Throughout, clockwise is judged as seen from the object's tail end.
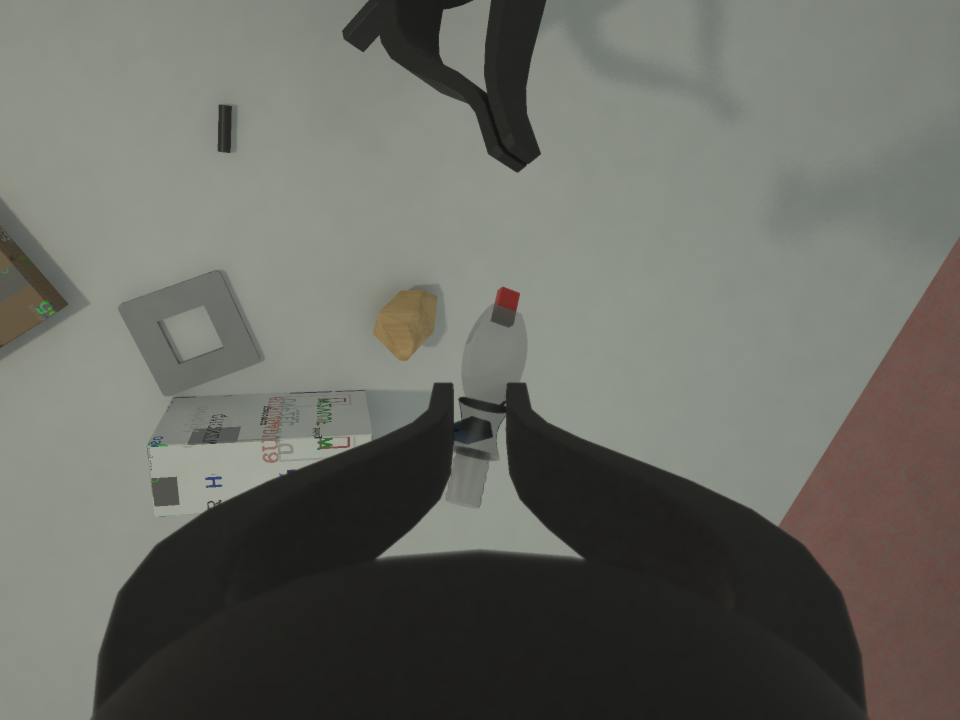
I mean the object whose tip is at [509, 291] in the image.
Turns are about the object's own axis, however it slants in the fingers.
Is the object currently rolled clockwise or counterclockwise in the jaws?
Clockwise
